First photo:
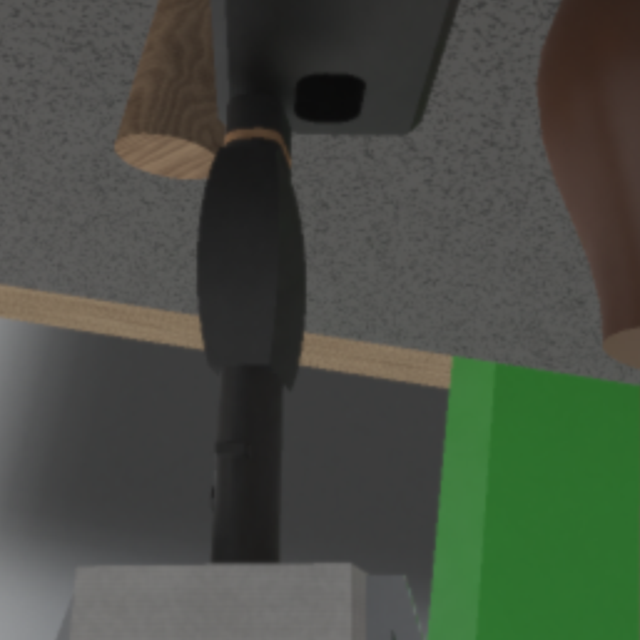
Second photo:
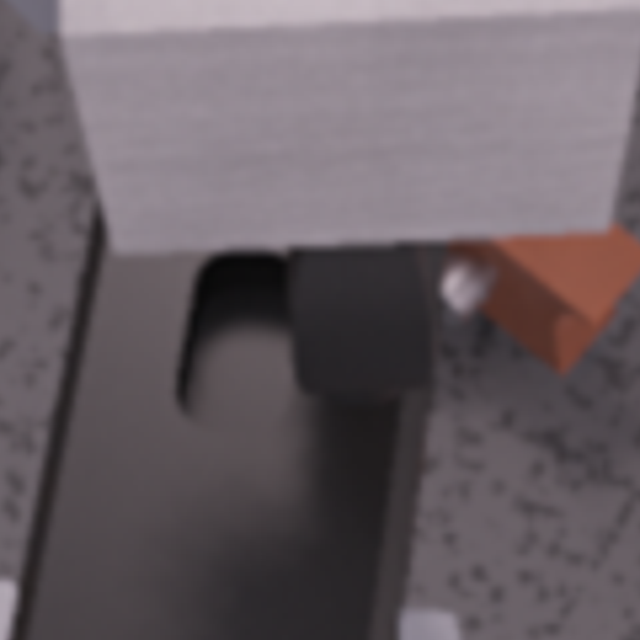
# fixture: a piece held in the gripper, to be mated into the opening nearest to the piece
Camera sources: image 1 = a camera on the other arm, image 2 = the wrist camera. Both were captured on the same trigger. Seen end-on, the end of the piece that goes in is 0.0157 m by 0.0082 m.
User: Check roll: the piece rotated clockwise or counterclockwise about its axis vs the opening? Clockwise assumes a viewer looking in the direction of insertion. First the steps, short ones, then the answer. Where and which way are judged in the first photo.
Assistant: Across its leading end, its midline runs from (235, 116) to (285, 113)
Matched to the opening, that would run from (234, 114) to (286, 115)
So it's rolled about 10° counterclockwise
=> counterclockwise
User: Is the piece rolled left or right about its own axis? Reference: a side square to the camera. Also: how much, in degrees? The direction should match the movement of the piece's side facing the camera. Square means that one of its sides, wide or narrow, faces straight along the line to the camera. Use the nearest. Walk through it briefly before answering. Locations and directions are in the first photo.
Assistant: Across its leading end, its midline runs from (235, 116) to (285, 113)
Square to the camera, that would run from (234, 114) to (286, 115)
So it's rolled about 11° left
=> 11° left
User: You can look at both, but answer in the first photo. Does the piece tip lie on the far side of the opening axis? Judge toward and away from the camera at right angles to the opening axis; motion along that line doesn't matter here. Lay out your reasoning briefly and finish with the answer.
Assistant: The first photo: leading end at (260, 114), opening at (329, 99)
The second photo: leading end at (358, 324), opening at (241, 338)
Let g be the gap along the axis, d the offset away from the first photo's camera, and s the offset to the right in the first photo
s ≈ -10.3 mm
In the first photo it looks 2.3 mm out along the axis: 0.91 g + 0.42 d + 0.01 s = 2.3
In the second photo it looks -0.3 mm out along the axis: 0.37 g + 0.9 d + 0.25 s = -0.3
Solving: g = 1.8 mm, d = 1.8 mm
=> yes
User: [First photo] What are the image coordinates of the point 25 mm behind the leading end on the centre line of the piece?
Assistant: (255, 277)
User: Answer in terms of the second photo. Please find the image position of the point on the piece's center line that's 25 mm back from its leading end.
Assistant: (354, 207)
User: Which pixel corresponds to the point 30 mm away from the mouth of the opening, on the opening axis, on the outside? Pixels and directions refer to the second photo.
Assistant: (220, 198)
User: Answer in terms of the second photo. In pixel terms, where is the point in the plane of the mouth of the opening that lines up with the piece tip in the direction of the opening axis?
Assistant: (358, 332)
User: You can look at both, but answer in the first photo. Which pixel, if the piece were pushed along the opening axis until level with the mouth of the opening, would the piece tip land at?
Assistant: (260, 102)
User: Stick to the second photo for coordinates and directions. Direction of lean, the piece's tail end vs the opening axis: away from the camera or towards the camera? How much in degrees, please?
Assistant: 0°
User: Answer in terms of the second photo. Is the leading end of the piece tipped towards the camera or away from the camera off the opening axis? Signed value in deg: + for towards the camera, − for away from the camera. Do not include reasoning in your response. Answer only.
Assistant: 0
